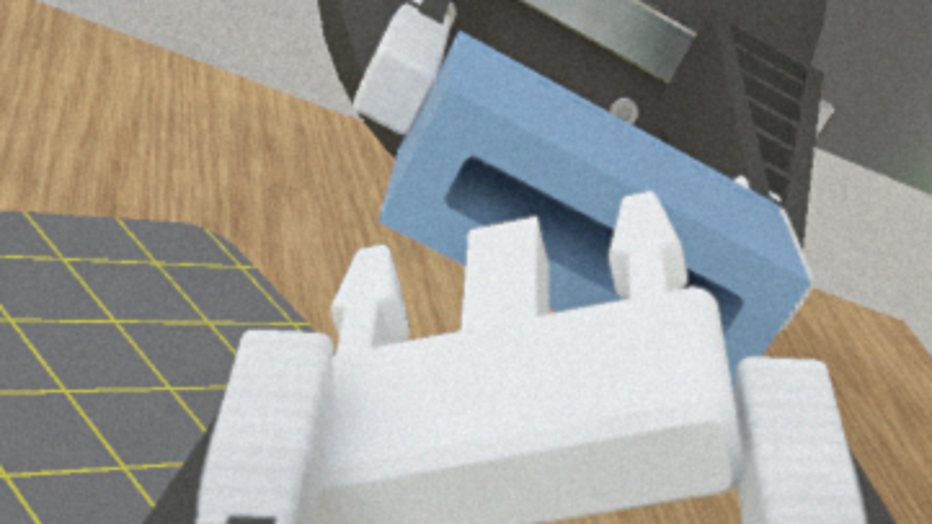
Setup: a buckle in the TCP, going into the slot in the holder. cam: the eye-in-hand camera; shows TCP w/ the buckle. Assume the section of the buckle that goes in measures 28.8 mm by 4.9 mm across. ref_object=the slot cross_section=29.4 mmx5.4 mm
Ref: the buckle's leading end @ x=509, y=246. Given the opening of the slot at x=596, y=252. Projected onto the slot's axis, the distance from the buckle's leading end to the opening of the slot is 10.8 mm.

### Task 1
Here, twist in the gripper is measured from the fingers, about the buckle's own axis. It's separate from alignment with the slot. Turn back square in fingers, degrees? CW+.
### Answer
+16.1°
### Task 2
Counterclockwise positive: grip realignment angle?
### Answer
-16.1°
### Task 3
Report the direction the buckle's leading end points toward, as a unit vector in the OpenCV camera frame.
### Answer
[0.00, -0.60, 0.80]
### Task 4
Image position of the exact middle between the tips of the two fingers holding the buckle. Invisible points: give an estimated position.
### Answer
x=534, y=383
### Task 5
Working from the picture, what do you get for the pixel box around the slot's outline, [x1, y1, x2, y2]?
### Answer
[441, 152, 747, 346]
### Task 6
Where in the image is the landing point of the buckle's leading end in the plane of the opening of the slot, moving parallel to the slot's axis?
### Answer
x=511, y=206
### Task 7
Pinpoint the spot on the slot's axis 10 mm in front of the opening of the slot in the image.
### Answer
x=600, y=291
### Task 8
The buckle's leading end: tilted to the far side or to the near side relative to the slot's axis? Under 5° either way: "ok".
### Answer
near side
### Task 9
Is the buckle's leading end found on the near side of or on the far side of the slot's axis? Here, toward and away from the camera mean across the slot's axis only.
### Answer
near side
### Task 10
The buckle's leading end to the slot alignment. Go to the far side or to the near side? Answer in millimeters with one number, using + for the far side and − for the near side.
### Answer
5
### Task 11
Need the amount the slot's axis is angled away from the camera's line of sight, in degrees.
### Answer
19.8
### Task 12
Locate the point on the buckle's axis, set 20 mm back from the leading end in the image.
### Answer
x=504, y=374
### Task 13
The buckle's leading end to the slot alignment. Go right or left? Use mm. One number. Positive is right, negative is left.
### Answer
8
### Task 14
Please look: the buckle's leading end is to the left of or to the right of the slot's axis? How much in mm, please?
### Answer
8 mm left
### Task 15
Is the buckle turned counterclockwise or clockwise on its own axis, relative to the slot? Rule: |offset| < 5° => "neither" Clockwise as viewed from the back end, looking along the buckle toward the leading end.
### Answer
counterclockwise
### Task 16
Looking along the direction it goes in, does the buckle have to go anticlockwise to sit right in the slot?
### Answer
No
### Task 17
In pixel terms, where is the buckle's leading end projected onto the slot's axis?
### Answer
x=600, y=295
